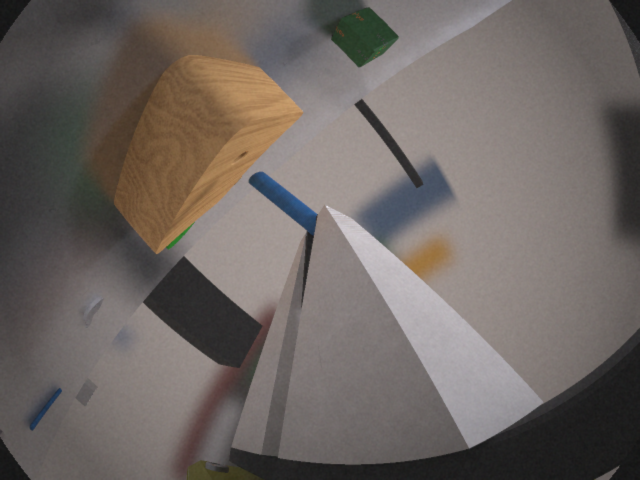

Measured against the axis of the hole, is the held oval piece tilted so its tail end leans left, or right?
right

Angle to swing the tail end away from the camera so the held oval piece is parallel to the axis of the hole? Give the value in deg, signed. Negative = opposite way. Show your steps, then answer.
If it were straight, the held oval piece would be seen about 86° from end-on
It's seen about 63° from end-on
Its tail end leans 86 - 63 = 23° toward the camera, so its tip points away from the camera
Answer: 23

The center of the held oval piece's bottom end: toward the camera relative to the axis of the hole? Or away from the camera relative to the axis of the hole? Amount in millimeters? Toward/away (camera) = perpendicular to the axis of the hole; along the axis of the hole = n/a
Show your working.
Tip at [255, 177], hole at [240, 157]
Gap along the axis ≈ 9.7 mm
Pushed straight in, it lands at [239, 159]
Its miss has a component of 0.2 px away from the camera
Scale that way ≈ 0.46 px/mm
Offset = 0.2 / 0.46 = 0.4 mm
Answer: away, 0.4 mm

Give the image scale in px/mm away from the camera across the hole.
0.5
